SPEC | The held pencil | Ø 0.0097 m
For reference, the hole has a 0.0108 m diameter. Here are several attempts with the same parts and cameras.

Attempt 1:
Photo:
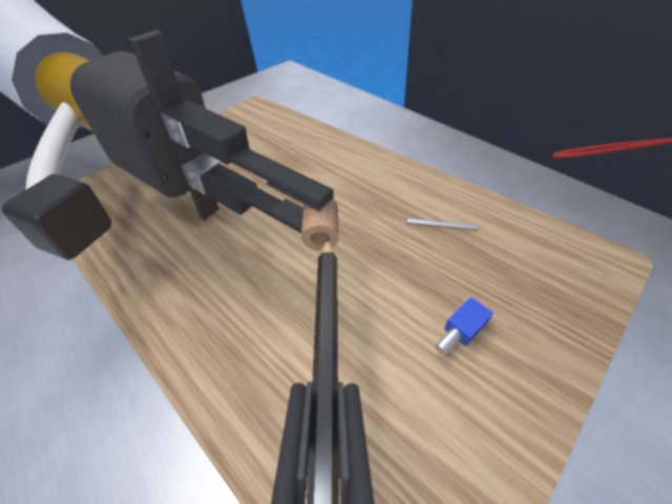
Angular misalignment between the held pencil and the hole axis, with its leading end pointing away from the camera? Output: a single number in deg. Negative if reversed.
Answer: +3.1
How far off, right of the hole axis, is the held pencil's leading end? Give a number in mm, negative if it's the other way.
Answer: +4
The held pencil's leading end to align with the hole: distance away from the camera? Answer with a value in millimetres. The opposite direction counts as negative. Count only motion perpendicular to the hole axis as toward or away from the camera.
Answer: +4
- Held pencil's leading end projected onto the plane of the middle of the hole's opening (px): x=328, y=233

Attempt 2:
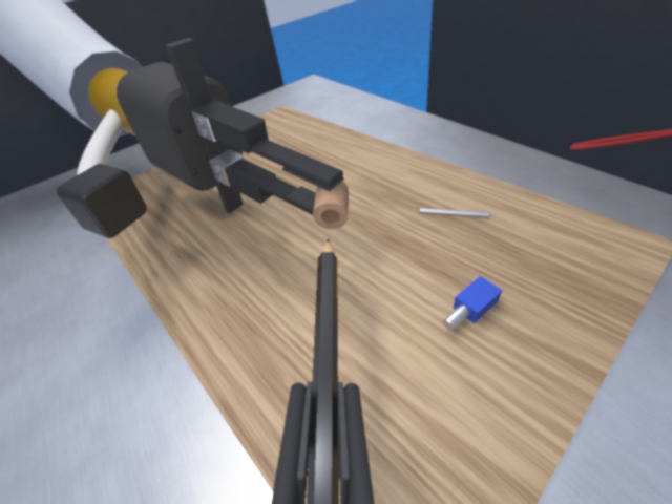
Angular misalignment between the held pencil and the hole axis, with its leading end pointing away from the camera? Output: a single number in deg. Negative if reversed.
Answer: +0.3
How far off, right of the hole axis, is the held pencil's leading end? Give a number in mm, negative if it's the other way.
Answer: 0
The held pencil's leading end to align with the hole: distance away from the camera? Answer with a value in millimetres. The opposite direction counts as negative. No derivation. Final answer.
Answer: +4
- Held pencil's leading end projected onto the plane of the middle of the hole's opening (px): x=330, y=211

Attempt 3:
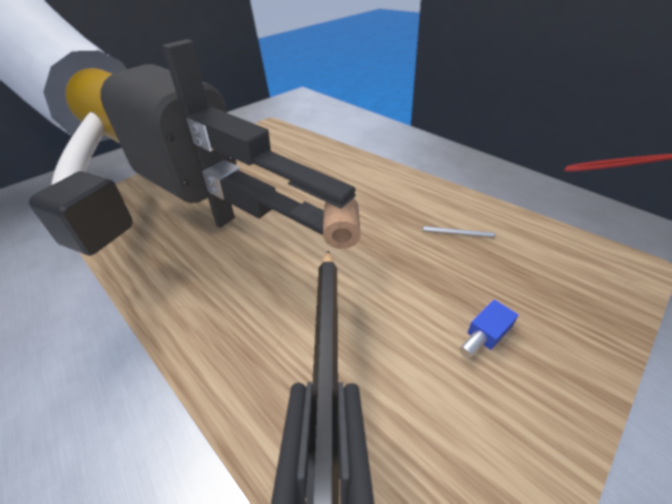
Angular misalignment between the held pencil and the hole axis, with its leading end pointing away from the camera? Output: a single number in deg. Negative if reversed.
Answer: +4.3
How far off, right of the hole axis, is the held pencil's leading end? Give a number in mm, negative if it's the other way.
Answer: -7
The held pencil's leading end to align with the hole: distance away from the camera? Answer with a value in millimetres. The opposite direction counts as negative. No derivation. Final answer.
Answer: -7
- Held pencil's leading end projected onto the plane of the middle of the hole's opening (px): x=328, y=245

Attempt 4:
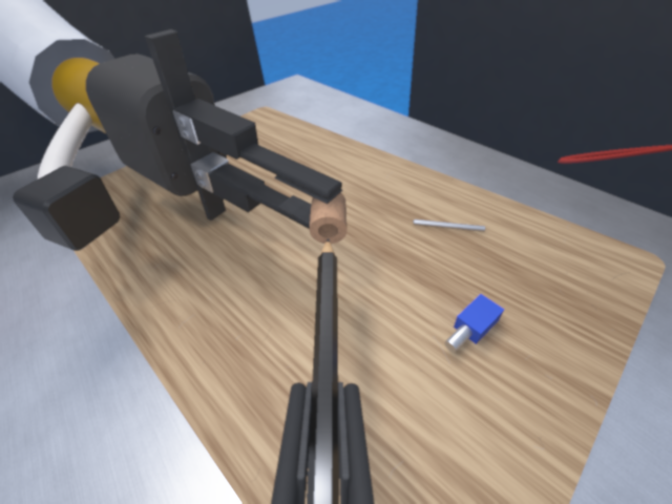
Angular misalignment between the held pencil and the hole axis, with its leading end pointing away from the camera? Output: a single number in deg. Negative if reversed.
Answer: 0.0
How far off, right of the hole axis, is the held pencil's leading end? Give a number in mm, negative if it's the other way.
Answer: 0
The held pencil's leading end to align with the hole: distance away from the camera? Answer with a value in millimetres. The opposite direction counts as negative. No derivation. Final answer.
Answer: 0
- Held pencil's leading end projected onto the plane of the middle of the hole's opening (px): x=328, y=231

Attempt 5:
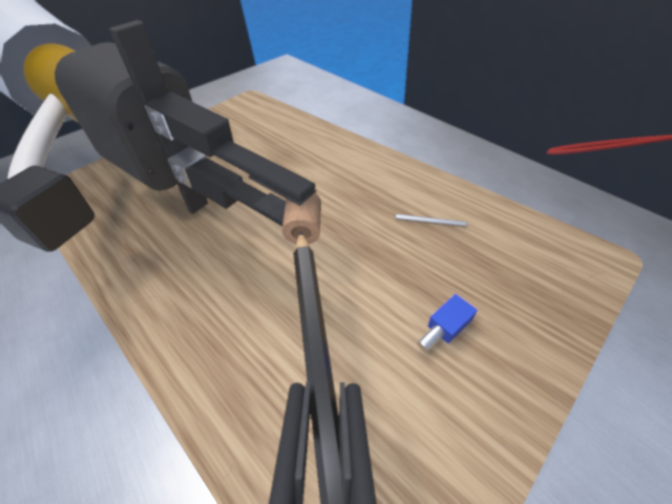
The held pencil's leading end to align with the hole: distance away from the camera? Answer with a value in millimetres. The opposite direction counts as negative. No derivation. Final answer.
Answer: +7
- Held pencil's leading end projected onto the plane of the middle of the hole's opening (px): x=301, y=223

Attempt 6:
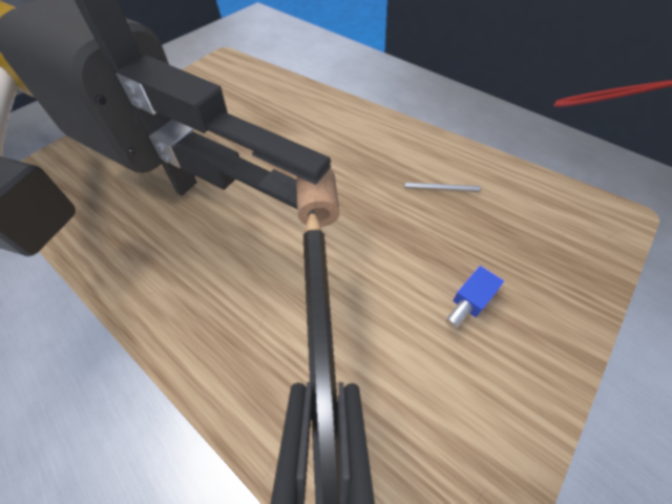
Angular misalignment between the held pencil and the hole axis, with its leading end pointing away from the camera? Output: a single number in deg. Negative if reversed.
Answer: -7.3
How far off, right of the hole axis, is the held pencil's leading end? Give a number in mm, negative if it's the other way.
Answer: -3
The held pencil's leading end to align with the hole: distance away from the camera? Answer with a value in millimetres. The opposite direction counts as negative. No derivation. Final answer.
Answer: +7
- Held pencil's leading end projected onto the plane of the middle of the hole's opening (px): x=311, y=206

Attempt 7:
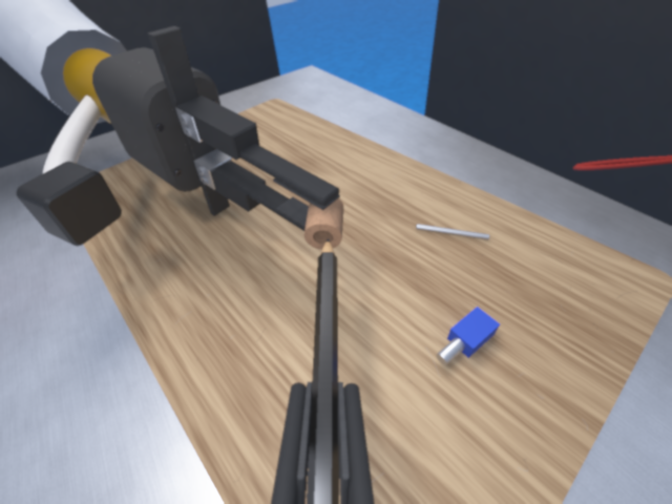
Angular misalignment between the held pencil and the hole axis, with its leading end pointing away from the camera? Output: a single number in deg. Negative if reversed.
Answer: +2.2
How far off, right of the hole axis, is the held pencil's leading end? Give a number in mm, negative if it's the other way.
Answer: +3
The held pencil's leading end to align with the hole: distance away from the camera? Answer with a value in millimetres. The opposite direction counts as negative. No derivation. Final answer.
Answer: +2
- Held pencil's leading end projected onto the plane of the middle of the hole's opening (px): x=328, y=235

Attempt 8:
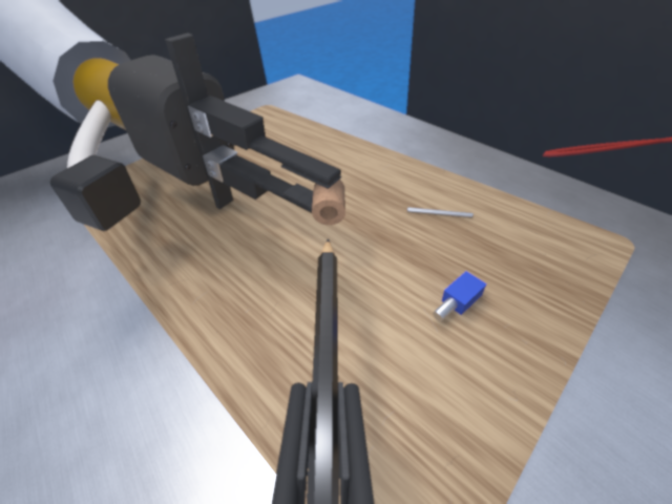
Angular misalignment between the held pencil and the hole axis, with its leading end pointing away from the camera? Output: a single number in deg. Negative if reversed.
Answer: 0.0
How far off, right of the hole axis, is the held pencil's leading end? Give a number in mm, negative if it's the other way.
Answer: 0
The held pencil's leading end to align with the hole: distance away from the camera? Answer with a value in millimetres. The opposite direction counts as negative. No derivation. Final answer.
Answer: +8
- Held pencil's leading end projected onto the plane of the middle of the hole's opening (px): x=328, y=202
